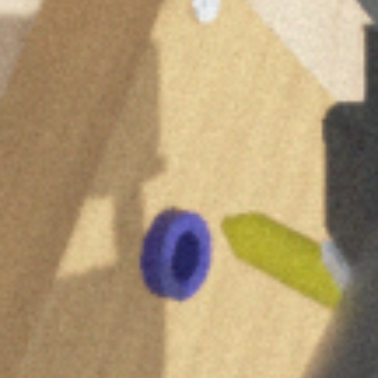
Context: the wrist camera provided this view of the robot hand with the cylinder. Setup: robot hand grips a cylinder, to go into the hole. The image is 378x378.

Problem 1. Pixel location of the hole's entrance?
(189, 257)
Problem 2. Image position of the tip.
(224, 222)
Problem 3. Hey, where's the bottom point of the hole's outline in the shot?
(184, 282)
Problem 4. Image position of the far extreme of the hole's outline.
(202, 260)
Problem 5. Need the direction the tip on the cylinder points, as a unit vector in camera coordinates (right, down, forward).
[-0.72, -0.25, 0.65]
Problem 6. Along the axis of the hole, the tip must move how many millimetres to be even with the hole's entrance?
10 mm
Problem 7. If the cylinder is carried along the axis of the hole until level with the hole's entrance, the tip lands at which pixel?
(147, 205)
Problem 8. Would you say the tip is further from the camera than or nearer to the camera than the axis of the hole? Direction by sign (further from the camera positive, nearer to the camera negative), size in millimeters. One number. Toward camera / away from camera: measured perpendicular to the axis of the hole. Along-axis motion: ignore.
-9
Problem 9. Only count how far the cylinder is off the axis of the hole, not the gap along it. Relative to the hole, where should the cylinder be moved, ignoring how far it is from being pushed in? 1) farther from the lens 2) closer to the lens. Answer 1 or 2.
1
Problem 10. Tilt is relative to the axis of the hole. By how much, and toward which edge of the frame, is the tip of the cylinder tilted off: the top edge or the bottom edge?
14° toward the top edge
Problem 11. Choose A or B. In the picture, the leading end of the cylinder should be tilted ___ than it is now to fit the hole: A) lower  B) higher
A
